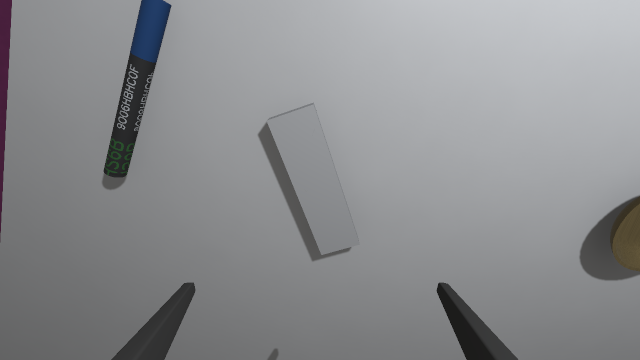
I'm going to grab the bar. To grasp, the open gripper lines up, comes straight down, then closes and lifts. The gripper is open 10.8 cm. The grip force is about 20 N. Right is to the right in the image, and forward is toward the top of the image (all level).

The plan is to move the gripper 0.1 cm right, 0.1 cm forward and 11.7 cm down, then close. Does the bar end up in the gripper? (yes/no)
yes
